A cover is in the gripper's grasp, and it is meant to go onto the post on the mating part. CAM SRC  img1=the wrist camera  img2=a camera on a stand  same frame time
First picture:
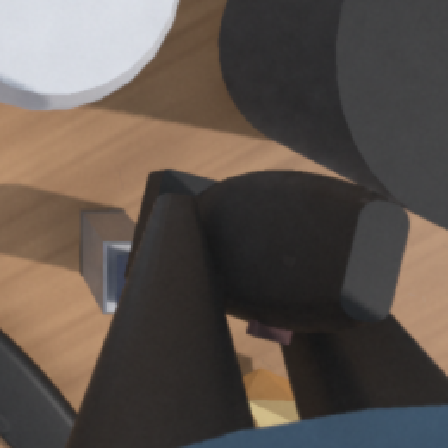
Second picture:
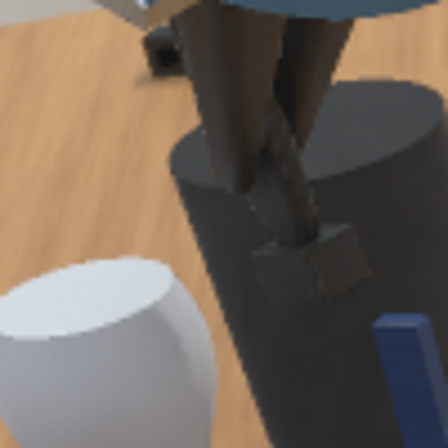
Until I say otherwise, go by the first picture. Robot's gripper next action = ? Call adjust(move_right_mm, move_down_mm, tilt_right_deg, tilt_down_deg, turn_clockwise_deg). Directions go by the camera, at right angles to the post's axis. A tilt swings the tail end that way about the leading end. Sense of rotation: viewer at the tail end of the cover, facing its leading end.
adjust(-0.4, 16.5, 0, 10, -15)
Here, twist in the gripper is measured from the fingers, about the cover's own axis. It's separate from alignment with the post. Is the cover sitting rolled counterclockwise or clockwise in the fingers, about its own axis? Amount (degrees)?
Clockwise, 6 degrees
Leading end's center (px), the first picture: x=174, y=234
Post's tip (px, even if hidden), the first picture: x=161, y=325
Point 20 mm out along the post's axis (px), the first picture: x=192, y=366
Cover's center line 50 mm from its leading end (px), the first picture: x=288, y=249
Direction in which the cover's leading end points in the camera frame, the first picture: [-0.05, 0.03, 1.00]
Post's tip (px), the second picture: x=399, y=317
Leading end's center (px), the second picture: x=321, y=289
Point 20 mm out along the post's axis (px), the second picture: x=374, y=224
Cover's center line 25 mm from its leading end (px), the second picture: x=270, y=174
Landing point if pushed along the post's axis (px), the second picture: x=328, y=313
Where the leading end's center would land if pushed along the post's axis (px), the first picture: x=167, y=227
